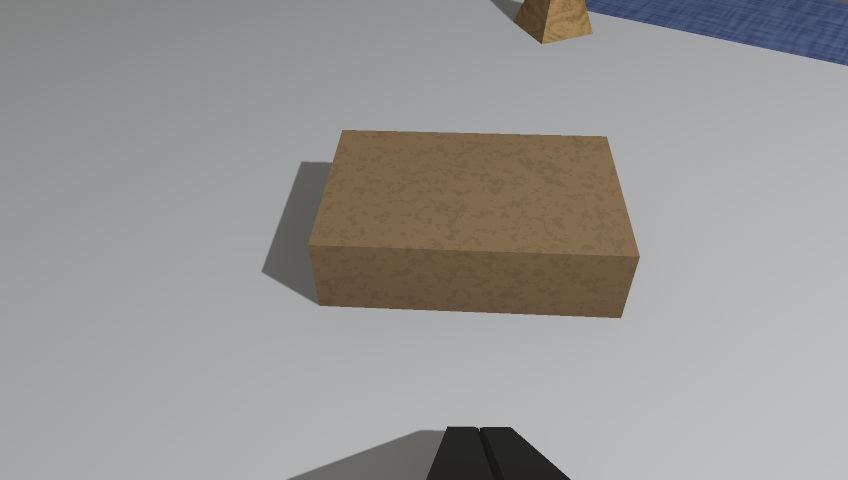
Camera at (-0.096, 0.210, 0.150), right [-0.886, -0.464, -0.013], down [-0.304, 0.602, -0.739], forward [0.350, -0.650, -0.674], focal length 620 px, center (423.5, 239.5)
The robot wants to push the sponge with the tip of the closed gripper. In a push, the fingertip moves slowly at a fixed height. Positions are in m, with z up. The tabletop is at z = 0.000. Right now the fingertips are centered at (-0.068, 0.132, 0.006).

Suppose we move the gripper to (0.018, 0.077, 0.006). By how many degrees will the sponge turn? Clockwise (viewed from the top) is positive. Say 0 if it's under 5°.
31

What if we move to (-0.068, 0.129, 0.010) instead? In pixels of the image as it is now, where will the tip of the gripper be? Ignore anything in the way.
(483, 425)

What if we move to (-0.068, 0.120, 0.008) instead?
(497, 401)

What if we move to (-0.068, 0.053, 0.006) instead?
(573, 251)

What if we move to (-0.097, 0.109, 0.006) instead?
(615, 414)

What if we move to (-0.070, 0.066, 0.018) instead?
(573, 248)
